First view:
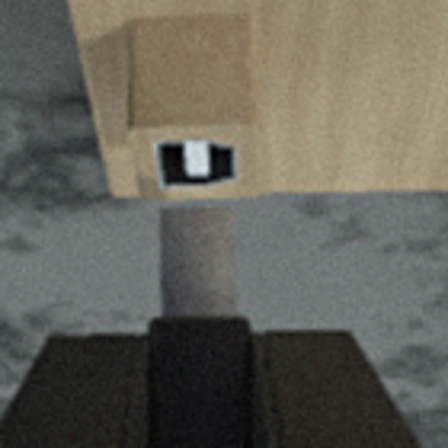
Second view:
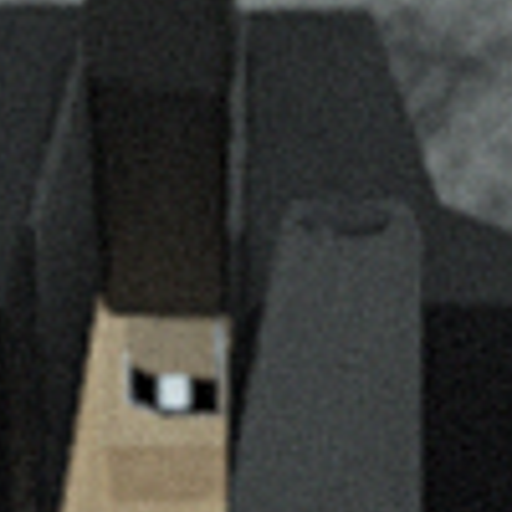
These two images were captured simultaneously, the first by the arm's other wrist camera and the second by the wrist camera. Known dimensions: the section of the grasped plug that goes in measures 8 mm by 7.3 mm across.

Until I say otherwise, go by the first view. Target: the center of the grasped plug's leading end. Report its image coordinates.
(197, 220)
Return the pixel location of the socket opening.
(196, 163)
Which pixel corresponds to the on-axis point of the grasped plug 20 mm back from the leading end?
(200, 411)
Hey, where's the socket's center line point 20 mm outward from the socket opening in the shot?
(197, 336)
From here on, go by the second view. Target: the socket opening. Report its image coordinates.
(173, 369)
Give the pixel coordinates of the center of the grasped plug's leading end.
(173, 337)
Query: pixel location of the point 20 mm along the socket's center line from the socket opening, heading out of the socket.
(171, 269)
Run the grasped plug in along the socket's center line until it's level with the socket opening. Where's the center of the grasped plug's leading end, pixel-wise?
(174, 369)
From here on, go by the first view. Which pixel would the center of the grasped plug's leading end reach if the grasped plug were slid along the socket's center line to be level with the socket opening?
(196, 163)
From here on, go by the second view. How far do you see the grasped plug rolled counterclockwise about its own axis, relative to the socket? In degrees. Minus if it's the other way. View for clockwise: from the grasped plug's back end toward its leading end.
-3
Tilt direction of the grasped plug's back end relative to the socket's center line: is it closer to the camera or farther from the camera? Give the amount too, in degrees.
Farther, 10 degrees
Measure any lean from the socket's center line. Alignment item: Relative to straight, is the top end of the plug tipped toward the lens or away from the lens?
The top end is tipped 10° away from the lens.
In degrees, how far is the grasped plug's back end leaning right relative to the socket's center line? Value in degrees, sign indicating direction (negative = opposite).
0
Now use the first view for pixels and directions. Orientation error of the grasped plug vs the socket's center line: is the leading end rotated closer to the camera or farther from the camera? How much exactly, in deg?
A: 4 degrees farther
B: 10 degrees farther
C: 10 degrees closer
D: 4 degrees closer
C
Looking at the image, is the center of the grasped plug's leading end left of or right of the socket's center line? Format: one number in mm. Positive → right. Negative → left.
0.0
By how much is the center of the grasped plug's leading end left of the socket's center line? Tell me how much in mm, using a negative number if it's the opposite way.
0.0
